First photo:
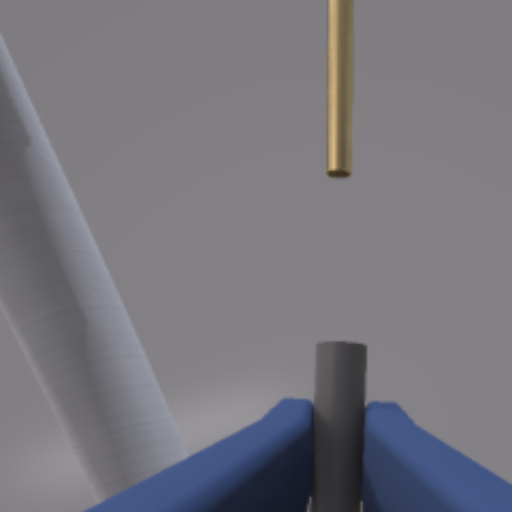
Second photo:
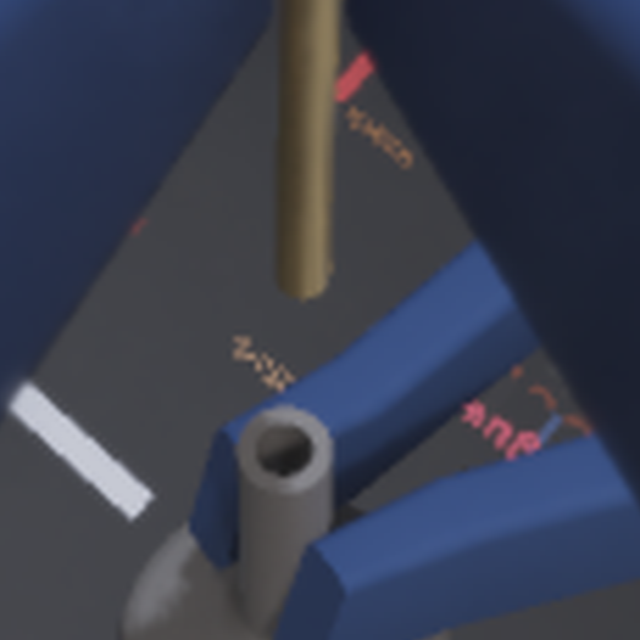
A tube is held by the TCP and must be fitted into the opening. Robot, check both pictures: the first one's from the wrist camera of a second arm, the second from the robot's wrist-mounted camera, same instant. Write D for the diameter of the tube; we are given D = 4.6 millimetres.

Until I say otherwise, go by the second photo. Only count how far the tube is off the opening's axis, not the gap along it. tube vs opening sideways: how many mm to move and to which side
1 mm, left
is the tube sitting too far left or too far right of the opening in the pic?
too far right
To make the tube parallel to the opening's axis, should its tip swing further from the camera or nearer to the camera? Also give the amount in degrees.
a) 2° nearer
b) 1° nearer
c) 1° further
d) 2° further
a
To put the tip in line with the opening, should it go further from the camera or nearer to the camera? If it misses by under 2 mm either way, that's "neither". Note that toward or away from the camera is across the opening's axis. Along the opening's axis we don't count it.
neither
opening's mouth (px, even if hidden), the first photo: [341, 345]
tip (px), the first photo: [338, 174]
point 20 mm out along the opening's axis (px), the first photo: [345, 231]
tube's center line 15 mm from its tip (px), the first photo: [339, 89]
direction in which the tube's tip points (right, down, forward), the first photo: [-0.01, 1.00, -0.04]
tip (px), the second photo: [302, 275]
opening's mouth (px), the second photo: [284, 449]
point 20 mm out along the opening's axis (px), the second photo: [285, 331]
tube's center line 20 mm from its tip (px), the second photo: [306, 134]
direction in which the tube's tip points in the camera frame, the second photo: [-0.02, 0.68, 0.73]
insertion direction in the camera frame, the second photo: [-0.02, 0.71, 0.71]
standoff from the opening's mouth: 30 mm
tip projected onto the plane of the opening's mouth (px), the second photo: [300, 458]
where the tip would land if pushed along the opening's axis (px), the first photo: [332, 344]
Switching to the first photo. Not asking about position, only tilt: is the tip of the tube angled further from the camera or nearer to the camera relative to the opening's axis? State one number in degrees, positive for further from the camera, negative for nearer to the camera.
-1
